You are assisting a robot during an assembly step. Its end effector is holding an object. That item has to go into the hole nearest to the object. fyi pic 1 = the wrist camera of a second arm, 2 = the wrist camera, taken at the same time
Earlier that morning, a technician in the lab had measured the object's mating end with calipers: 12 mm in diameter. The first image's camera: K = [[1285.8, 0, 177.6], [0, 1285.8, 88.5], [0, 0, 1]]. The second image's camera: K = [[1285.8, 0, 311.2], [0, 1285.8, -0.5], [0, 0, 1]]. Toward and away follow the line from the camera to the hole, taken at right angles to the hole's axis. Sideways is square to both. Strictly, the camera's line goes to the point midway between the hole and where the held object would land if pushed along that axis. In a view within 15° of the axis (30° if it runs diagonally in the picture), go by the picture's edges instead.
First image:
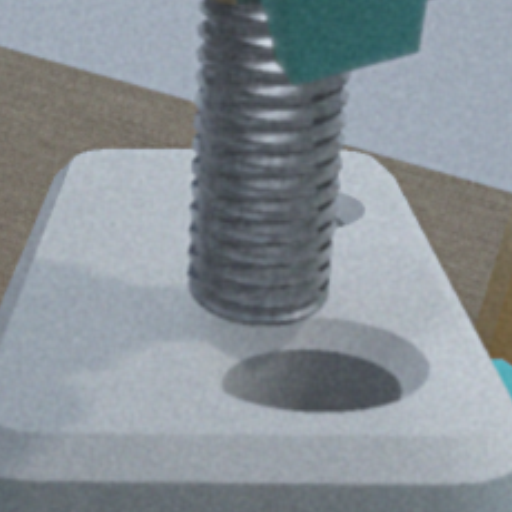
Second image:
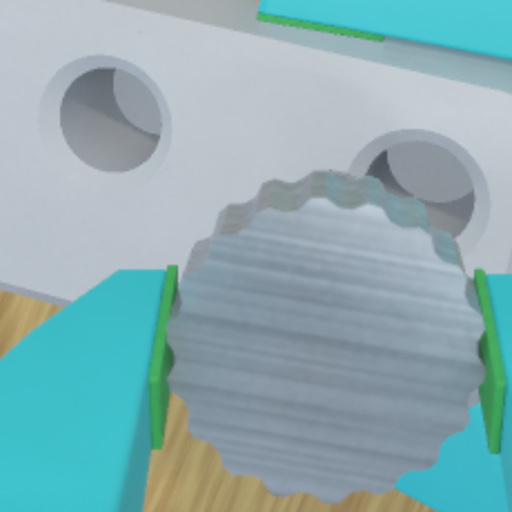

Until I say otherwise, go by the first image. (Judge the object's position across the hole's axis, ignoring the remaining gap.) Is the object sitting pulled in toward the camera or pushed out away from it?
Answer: Pushed out away from the camera, 9.1 mm.
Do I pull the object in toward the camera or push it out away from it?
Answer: Pull it in toward the camera, 9.1 mm.
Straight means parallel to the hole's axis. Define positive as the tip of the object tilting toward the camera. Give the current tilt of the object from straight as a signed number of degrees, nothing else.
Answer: -11
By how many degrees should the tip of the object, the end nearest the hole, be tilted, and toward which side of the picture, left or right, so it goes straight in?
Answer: 3° to the right
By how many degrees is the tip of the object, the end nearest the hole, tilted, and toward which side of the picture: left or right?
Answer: 3° to the left
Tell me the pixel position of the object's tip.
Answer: (257, 289)
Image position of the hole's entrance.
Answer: (311, 360)
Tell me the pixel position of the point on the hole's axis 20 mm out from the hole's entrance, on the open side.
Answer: (317, 101)
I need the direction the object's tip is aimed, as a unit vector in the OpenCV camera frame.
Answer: [-0.04, 0.92, 0.38]
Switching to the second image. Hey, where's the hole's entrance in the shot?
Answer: (415, 200)
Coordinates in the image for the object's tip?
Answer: (330, 216)
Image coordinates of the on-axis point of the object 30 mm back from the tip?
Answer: (326, 317)
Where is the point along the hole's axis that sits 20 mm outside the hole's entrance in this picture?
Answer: (388, 260)
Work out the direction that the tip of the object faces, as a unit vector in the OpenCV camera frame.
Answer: [0.03, -0.16, 0.99]
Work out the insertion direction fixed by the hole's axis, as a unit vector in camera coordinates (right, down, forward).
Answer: [0.22, -0.16, 0.96]
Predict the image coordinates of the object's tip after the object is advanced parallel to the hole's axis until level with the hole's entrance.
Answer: (333, 211)
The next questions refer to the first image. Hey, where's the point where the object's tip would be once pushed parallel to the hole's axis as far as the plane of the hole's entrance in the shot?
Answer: (257, 313)
